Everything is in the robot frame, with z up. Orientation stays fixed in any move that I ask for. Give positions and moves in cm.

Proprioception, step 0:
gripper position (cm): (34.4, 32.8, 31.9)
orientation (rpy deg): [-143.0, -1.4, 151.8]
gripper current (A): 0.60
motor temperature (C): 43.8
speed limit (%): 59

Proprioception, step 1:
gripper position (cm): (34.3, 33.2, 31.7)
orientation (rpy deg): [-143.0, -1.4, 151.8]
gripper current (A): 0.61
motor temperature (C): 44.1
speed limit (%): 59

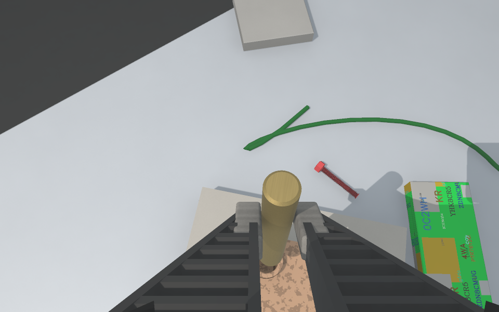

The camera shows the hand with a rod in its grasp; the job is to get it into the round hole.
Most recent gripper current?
0.61 A
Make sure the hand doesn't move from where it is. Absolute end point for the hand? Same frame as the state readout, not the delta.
(34.3, 33.2, 31.7)
